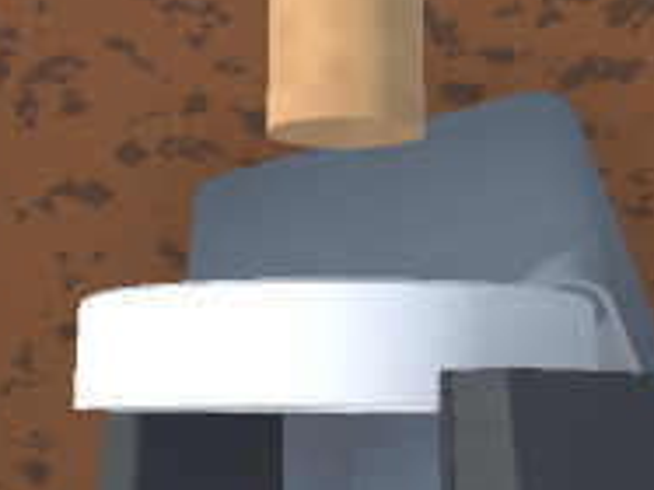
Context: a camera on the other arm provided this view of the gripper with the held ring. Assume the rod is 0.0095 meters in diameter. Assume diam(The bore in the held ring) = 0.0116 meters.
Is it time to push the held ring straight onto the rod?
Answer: No. Shift the held ring 7.3 mm towards the camera. Then slide it straight on.
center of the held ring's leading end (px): (337, 303)
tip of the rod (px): (346, 133)
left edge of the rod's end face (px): (267, 133)
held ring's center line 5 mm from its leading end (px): (337, 386)
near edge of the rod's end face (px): (346, 117)
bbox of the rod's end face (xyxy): [268, 117, 424, 148]
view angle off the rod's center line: 79°
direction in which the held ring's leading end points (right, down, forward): [0.00, -0.95, 0.32]
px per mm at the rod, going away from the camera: 3.3
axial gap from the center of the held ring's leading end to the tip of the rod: 9.4 mm
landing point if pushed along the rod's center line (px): (337, 155)
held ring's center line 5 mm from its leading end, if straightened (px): (337, 386)
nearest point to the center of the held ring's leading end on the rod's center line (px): (346, 292)
